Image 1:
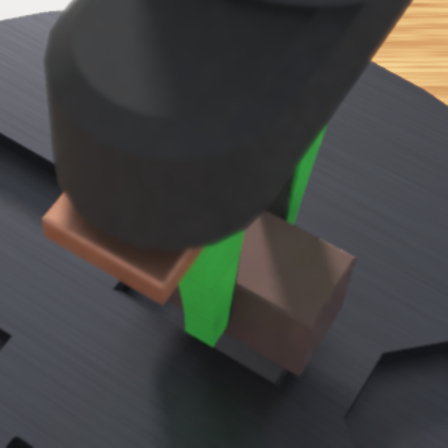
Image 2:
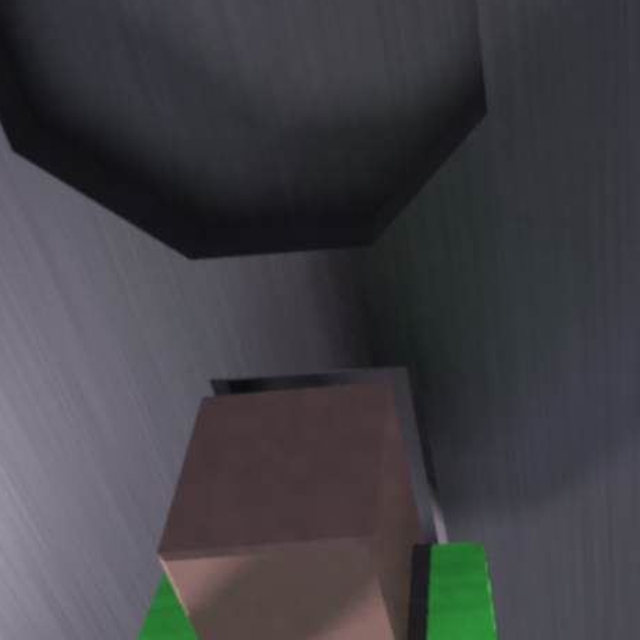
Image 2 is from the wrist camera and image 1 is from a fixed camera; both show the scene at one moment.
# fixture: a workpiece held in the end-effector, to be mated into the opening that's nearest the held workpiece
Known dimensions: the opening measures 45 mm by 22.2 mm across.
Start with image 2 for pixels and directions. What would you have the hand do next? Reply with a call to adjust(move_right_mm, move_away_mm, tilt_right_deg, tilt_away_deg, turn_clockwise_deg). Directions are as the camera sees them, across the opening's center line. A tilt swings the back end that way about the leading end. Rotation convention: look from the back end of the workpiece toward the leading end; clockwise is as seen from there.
adjust(1.5, 5.5, 0, 0, 1)
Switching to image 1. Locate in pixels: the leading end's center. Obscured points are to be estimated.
[240, 297]
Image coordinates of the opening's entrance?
[219, 300]
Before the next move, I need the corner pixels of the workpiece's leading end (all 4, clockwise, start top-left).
[187, 227], [337, 310], [298, 374], [144, 285]
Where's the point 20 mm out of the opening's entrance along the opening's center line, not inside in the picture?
[224, 259]
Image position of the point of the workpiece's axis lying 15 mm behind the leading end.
[245, 266]
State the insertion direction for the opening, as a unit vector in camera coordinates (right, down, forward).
[0.00, 0.60, 0.80]
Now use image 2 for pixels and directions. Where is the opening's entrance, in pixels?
[348, 509]
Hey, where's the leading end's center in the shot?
[335, 519]
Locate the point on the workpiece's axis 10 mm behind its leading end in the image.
[327, 579]
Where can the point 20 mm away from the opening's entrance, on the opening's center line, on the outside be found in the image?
[334, 626]
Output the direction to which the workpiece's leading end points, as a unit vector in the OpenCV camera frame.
[-0.03, -0.69, 0.72]
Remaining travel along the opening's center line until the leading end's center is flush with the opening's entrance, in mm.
7 mm
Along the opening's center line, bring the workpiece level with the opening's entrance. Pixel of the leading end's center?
[341, 479]
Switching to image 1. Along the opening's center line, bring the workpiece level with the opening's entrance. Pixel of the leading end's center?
[238, 311]
